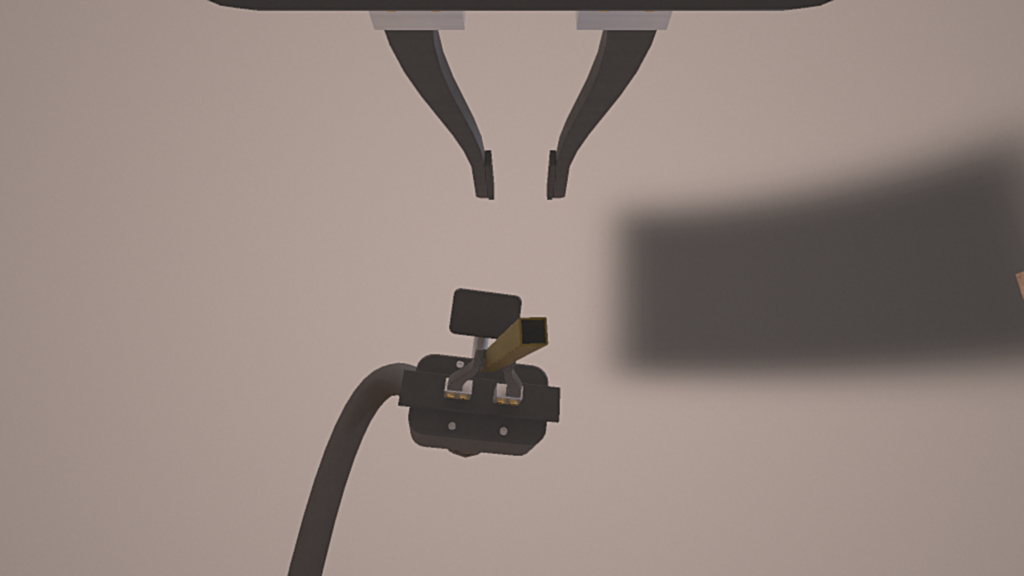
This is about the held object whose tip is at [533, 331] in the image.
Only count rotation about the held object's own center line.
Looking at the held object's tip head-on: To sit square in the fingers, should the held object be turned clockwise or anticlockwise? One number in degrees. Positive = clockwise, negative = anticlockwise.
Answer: 8.9
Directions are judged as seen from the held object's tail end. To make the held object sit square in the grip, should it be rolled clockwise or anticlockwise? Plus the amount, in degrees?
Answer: anticlockwise, 8.9 deg
